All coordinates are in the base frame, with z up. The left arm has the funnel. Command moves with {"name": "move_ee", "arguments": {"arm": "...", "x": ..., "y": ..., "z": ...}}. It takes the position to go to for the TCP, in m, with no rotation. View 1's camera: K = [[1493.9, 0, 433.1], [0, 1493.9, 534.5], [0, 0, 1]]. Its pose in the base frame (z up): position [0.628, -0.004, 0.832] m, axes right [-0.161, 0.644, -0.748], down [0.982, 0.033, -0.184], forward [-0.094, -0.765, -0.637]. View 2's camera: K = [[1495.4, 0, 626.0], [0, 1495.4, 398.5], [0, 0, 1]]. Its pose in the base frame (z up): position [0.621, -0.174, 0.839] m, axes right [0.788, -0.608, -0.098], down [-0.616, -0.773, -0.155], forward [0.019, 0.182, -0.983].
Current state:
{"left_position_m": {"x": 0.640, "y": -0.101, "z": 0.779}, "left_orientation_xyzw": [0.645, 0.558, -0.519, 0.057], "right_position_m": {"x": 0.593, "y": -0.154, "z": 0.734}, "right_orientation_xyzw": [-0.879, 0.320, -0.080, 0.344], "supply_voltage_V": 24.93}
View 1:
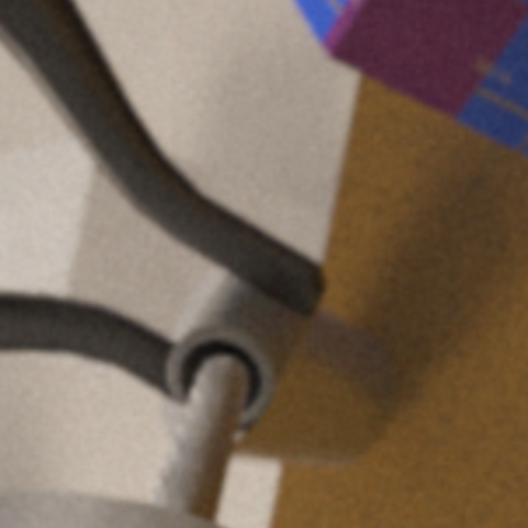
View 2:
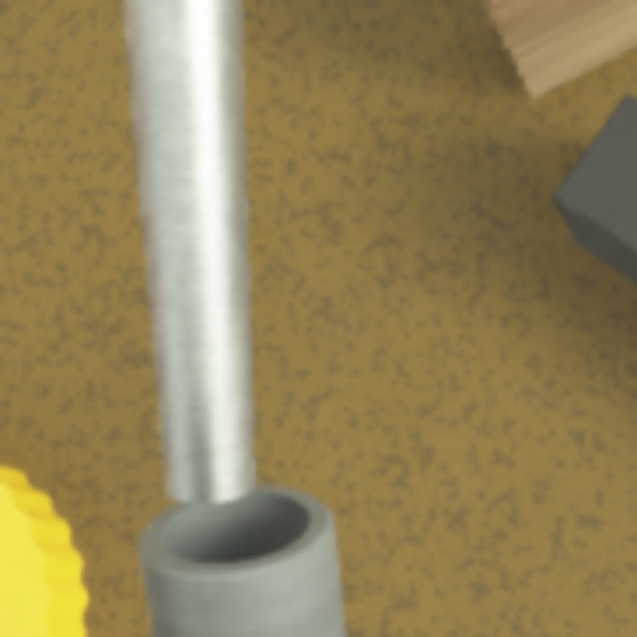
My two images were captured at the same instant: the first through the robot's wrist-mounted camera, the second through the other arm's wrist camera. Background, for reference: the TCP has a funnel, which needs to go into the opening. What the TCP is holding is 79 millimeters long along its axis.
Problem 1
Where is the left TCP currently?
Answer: {"x": 0.640, "y": -0.101, "z": 0.779}
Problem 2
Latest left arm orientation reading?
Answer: [0.645, 0.558, -0.519, 0.057]
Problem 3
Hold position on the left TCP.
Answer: {"name": "move_ee", "arguments": {"arm": "left", "x": 0.640, "y": -0.101, "z": 0.779}}
